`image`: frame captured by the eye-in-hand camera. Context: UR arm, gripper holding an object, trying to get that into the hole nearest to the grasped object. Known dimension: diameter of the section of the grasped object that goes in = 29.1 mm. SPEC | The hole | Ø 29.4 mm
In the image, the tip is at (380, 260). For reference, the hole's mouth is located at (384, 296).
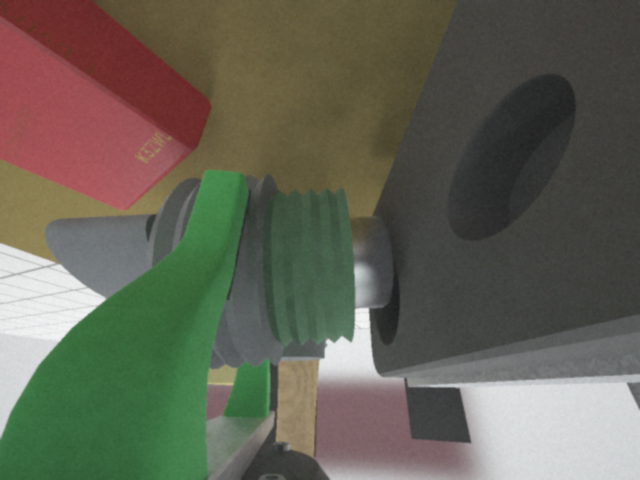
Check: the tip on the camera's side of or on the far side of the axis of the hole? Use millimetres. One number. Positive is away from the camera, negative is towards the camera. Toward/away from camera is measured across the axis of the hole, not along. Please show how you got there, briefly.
Tip at (380, 260), hole at (384, 296)
Gap along the axis ≈ 2.0 mm
Pushed straight in, it lands at (387, 261)
Its miss has a component of 2.8 px towards the camera
Scale that way ≈ 0.89 px/mm
Offset = 2.8 / 0.89 = 3.1 mm
Answer: -3.1
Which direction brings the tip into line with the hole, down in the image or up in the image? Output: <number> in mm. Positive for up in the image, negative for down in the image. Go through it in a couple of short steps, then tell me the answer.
Tip at (380, 260), hole at (384, 296)
Gap along the axis ≈ 2.0 mm
Pushed straight in, it lands at (387, 261)
Its miss has a component of 35.5 px up in the image
Scale that way ≈ 3.09 px/mm
Offset = 35.5 / 3.09 = 11.5 mm
Answer: -11.5
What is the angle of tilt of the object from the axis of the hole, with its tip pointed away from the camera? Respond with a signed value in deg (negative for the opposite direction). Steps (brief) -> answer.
Tip at (380, 260)
50 mm back along its center line: (225, 269)
If it were straight, that would be at (224, 254)
The difference has a component of 2.1 px away from the camera
At about 0.97 px/mm, that's 2.1 / 0.97 = 2.2 mm
Its tail end leans asin(2.2 / 50) = 3° that way, so its tip points towards the camera
Answer: -3
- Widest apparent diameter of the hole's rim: 92 px
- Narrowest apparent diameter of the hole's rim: 26 px
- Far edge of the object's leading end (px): (372, 262)
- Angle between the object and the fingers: 85 degrees
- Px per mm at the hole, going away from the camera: 0.9
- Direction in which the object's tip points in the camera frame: [1.00, -0.05, 0.01]
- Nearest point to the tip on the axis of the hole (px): (377, 296)
